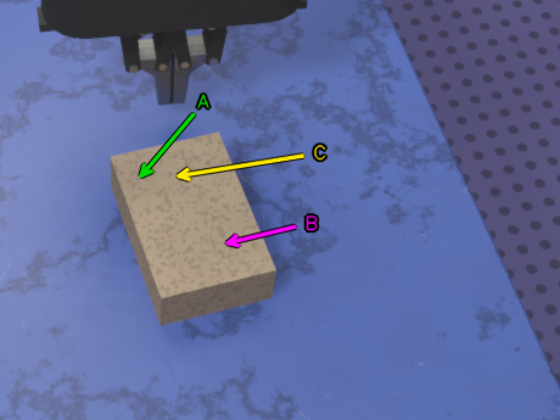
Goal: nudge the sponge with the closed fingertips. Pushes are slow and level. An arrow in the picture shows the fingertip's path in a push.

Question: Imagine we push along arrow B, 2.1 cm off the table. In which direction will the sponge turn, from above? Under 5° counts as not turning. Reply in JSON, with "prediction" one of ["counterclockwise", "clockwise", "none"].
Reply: {"prediction": "clockwise"}
